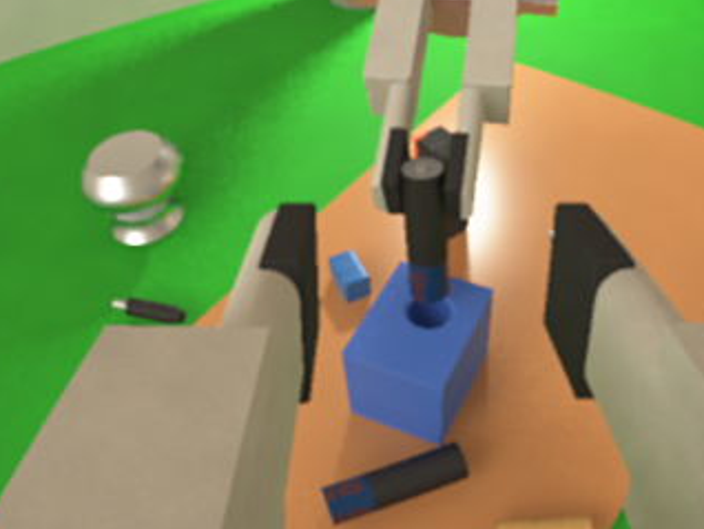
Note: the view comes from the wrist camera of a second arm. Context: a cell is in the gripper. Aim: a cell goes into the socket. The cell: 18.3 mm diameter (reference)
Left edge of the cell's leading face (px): (409, 291)
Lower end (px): (429, 290)

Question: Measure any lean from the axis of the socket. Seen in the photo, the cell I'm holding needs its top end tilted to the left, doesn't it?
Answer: No
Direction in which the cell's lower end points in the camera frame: [0.10, 0.78, 0.62]
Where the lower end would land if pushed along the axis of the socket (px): (429, 307)
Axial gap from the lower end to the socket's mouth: 11.4 mm

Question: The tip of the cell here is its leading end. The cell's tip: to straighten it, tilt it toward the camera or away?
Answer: Away, by 7°.

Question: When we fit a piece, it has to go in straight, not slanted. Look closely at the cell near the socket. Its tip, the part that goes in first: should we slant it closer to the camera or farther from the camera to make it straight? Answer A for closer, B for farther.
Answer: B
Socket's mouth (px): (429, 309)
